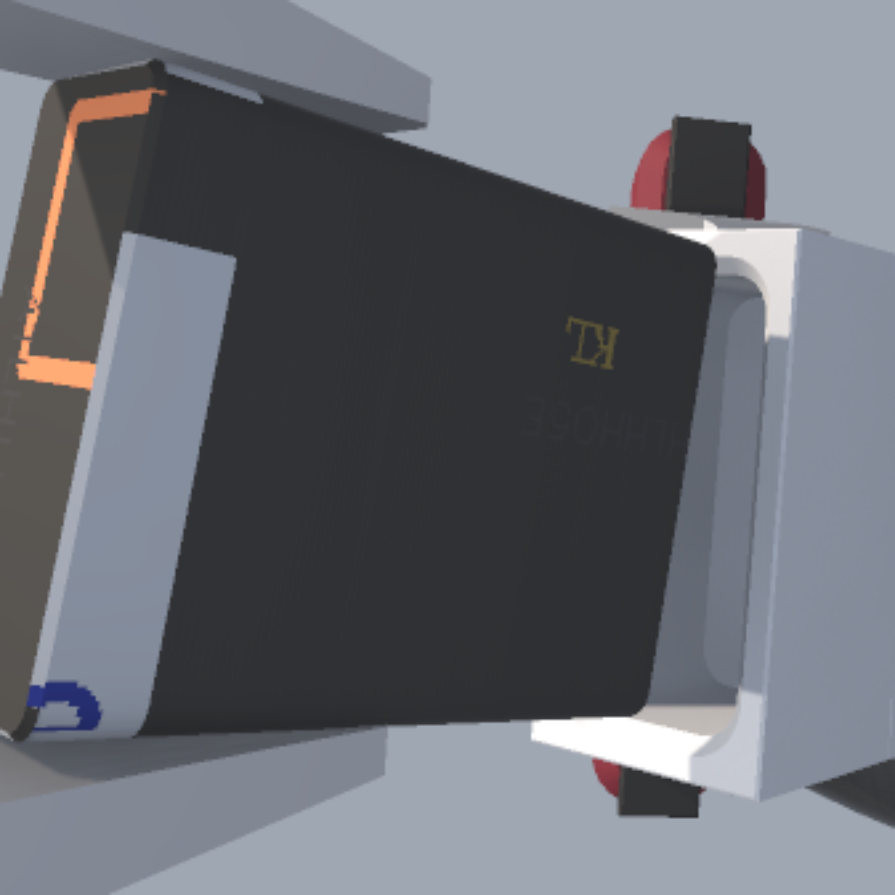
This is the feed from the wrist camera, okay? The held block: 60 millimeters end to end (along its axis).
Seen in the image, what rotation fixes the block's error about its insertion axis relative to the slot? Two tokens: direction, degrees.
anticlockwise 2

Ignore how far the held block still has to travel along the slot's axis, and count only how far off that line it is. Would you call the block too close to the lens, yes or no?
Yes

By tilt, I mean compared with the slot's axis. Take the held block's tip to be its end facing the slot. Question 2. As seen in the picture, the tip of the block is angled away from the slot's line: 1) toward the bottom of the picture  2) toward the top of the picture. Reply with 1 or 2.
1

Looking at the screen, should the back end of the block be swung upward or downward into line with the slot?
downward

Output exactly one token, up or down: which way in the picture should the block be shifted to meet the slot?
down

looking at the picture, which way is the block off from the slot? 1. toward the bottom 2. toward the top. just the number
2

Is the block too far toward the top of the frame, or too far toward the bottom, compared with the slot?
Too far toward the top

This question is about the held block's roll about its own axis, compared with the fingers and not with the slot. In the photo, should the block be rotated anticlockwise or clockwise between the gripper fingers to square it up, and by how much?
It should be rotated 3° anticlockwise between the fingers.

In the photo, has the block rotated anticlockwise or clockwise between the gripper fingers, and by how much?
It has rotated 3° clockwise between the fingers.

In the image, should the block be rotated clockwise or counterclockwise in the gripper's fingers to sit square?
counterclockwise

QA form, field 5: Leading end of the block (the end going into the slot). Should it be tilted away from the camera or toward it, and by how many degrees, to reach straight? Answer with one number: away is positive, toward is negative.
5°
